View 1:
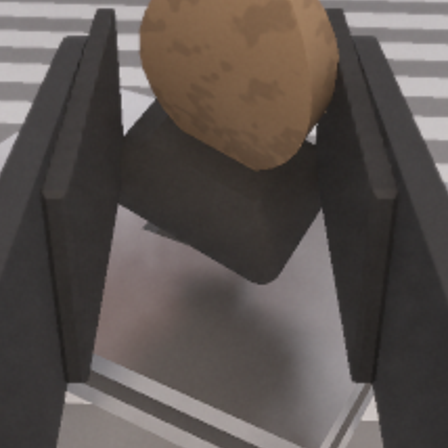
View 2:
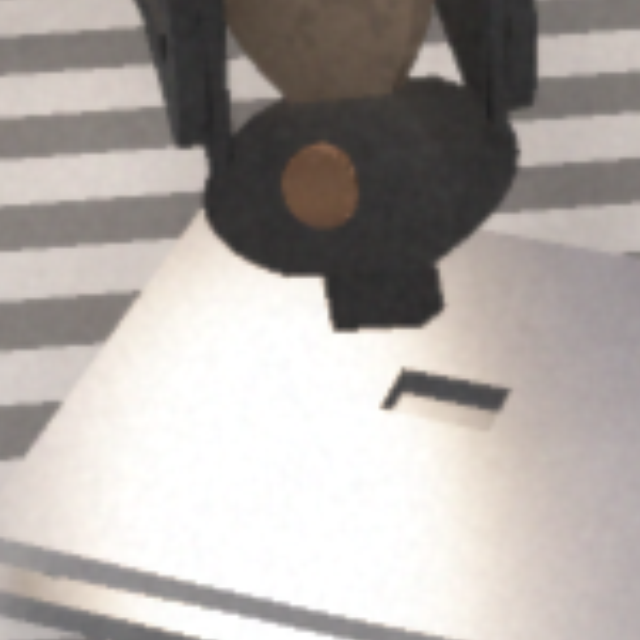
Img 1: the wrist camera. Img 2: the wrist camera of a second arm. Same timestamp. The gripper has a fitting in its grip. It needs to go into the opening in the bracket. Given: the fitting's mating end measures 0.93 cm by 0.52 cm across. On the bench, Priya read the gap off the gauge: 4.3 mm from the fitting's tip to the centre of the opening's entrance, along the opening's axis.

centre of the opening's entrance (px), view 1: (184, 227)
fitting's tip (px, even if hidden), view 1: (210, 232)
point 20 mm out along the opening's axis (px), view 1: (181, 106)
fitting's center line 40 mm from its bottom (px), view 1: (241, 30)
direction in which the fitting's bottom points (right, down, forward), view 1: [-0.09, 0.59, 0.80]
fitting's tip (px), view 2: (389, 322)
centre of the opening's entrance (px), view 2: (444, 399)
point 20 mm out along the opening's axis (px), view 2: (440, 217)
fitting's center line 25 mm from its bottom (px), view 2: (339, 56)
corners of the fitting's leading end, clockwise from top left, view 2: (334, 333), (356, 316), (443, 311), (422, 327)
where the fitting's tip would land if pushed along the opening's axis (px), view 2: (390, 359)
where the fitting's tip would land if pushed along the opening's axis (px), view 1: (210, 257)
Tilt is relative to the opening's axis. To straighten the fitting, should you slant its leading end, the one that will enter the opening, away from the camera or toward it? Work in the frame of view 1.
toward
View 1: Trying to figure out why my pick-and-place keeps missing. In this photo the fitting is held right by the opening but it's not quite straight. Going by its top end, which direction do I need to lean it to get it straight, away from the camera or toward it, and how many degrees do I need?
Away from the camera, 23°
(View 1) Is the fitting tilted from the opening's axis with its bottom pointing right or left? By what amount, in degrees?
left, 4 deg
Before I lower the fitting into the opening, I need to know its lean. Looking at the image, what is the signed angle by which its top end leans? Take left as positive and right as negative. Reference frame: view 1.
-4°
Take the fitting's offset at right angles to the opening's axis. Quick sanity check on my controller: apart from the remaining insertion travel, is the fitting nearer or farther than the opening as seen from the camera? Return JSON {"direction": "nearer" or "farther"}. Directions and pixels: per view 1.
{"direction": "nearer"}
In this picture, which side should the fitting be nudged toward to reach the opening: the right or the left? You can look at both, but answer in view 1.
It should be nudged toward the left.
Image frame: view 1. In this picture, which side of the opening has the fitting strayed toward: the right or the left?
It has strayed toward the right.
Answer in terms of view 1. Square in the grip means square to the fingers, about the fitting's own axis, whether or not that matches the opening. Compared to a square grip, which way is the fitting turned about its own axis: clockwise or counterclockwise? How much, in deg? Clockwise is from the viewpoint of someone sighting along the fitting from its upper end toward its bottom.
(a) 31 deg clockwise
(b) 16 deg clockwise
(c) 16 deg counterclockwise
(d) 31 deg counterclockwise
a
